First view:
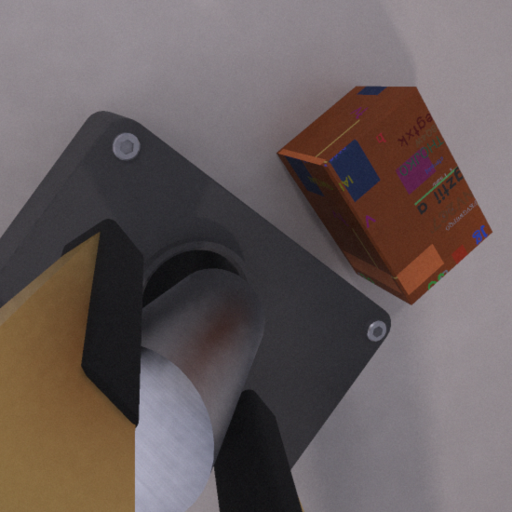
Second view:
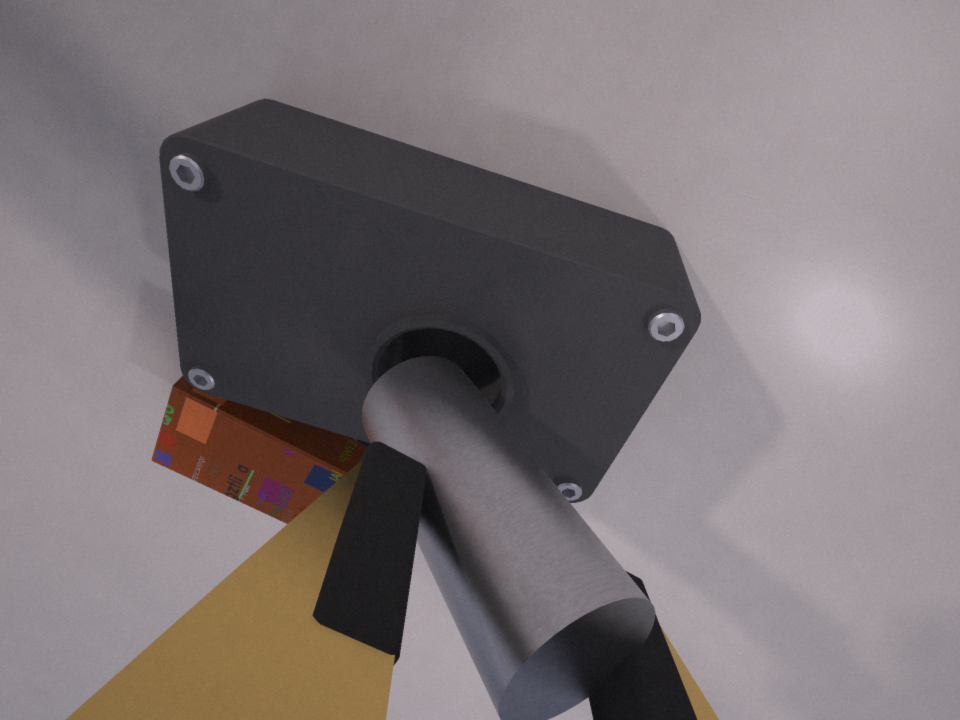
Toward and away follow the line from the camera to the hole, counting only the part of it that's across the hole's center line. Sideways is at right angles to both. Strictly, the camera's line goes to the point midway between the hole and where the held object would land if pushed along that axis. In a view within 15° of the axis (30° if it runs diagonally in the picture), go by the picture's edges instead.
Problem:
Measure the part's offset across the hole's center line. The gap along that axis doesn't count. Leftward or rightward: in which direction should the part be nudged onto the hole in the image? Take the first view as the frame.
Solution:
Leftward

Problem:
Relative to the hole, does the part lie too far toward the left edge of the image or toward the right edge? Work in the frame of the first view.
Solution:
It lies too far toward the right edge.

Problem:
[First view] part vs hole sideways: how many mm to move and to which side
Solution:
1.5 mm, left

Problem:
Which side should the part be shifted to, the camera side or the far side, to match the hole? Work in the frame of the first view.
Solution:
The camera side, 1.9 mm.

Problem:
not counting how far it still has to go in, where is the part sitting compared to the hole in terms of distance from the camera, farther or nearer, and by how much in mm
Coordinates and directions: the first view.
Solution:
farther, 1.9 mm

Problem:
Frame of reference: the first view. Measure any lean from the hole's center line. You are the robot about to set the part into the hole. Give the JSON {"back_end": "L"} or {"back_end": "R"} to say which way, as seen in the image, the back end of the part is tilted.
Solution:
{"back_end": "L"}

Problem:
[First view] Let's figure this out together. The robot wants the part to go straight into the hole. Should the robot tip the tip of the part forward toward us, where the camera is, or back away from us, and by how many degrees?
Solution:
Forward toward us, 30 degrees.

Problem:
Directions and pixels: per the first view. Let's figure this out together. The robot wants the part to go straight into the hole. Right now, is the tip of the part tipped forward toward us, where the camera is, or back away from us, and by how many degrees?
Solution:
Back away from us, 30 degrees.
